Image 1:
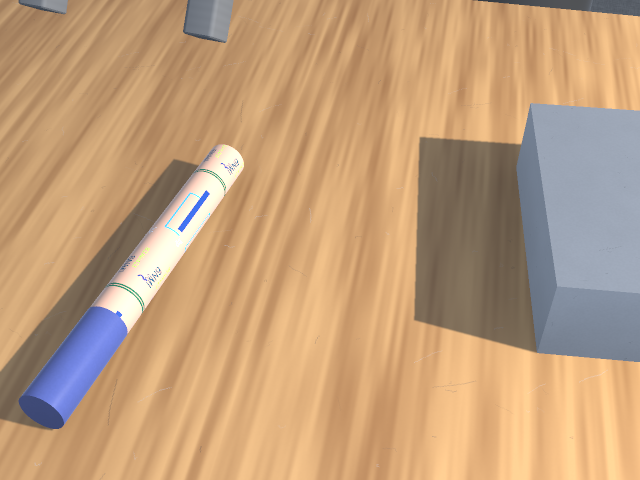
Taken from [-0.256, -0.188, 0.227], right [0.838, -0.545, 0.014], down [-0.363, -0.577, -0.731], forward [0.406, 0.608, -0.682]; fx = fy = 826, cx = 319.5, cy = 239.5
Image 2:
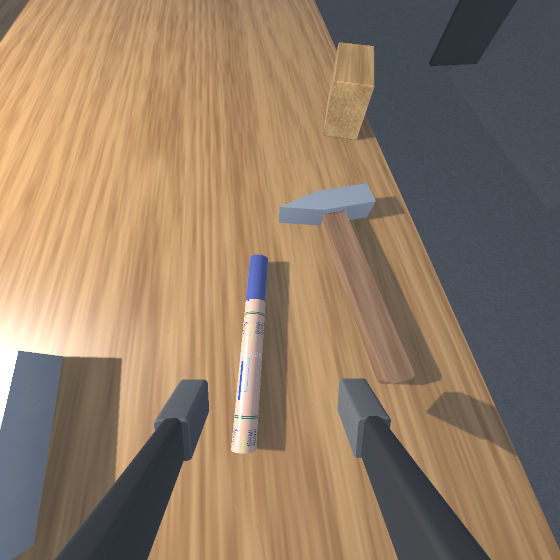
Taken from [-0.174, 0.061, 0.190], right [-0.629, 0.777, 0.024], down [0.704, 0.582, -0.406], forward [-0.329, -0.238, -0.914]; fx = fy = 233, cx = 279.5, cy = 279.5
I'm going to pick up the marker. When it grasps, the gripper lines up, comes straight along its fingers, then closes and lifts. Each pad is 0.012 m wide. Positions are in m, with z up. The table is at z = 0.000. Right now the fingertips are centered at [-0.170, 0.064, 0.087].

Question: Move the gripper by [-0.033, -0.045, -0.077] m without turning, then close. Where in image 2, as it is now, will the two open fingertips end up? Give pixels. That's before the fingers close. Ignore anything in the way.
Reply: [223, 315] and [288, 315]

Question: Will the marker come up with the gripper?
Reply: Yes.
